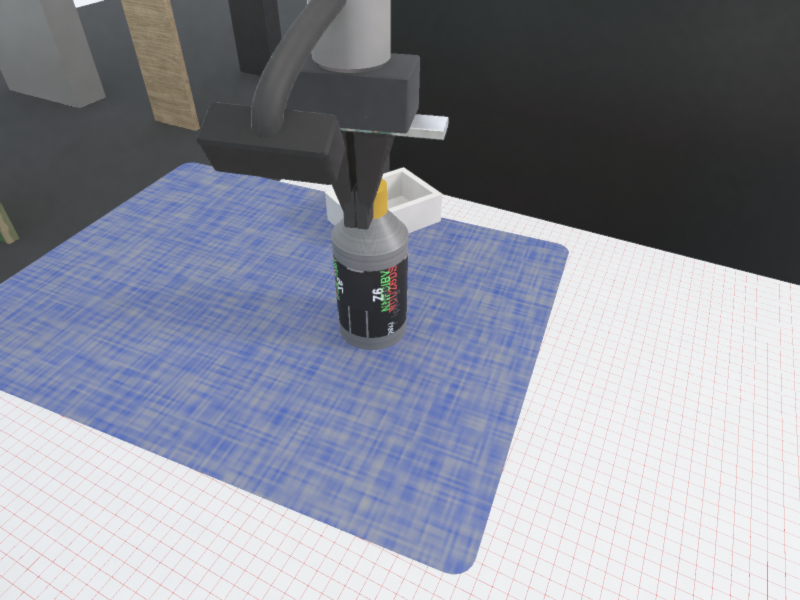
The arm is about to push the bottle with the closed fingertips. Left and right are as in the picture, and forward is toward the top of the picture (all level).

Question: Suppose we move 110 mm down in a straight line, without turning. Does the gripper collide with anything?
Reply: Yes
